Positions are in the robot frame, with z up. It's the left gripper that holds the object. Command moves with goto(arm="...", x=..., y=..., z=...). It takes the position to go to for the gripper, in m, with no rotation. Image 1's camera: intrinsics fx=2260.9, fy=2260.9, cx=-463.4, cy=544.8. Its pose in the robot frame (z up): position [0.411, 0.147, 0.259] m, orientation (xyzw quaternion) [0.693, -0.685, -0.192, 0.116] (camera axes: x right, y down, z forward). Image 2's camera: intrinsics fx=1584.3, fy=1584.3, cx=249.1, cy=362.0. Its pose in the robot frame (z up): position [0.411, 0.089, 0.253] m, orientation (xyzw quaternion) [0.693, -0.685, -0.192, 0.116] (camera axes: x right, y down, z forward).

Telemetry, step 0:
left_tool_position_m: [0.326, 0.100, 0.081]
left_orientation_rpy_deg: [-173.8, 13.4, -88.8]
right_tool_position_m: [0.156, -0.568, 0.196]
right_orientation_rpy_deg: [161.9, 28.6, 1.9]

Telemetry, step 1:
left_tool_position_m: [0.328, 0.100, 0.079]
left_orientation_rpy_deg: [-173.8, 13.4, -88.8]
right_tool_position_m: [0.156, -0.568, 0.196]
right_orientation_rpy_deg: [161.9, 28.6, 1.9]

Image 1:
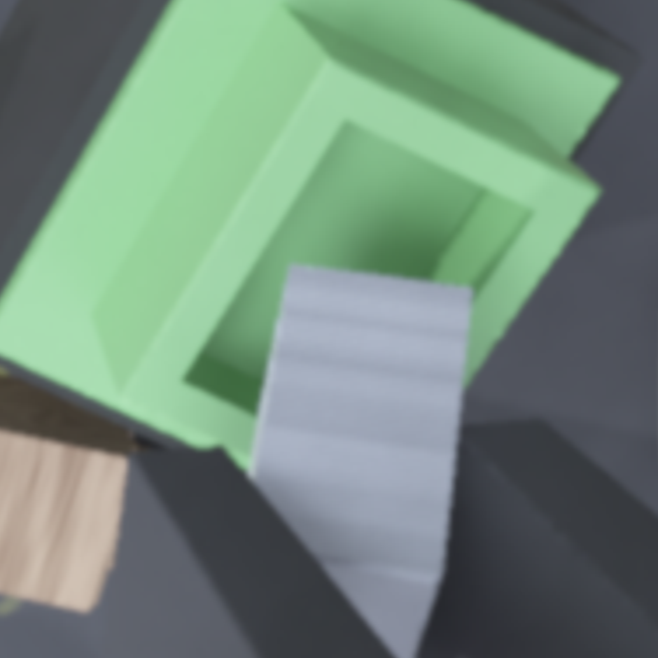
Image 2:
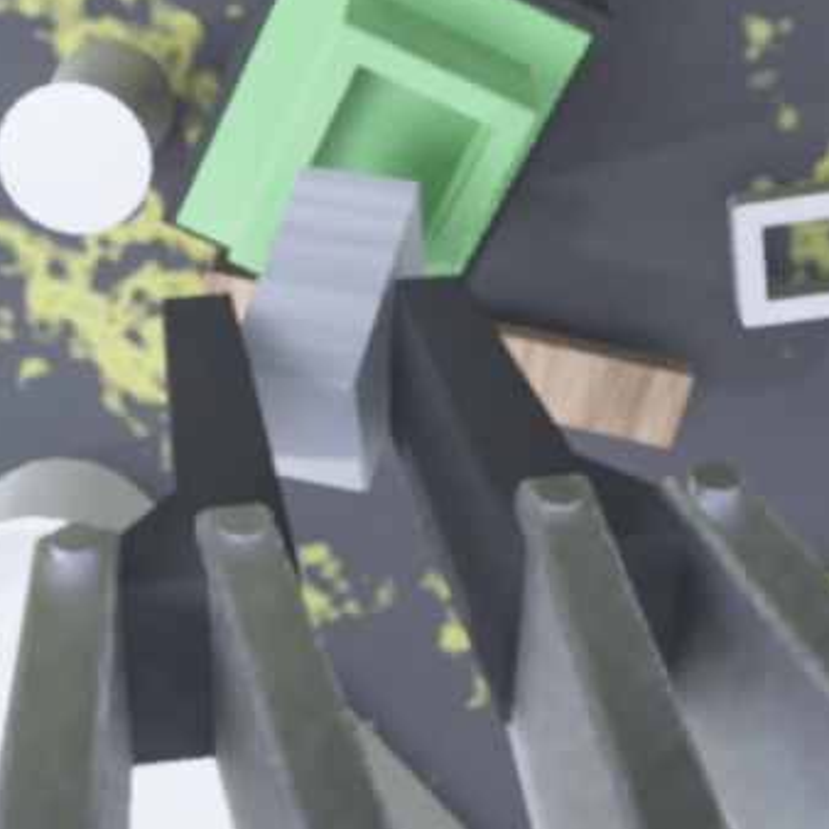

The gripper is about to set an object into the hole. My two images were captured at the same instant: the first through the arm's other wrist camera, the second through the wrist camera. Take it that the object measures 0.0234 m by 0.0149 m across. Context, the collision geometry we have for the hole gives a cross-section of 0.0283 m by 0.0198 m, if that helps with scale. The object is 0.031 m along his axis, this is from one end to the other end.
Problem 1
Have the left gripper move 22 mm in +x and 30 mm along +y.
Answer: goto(arm="left", x=0.350, y=0.130, z=0.079)
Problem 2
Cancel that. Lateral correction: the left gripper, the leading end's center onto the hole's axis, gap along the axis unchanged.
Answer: goto(arm="left", x=0.331, y=0.099, z=0.079)
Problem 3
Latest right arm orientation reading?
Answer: [161.9, 28.6, 1.9]
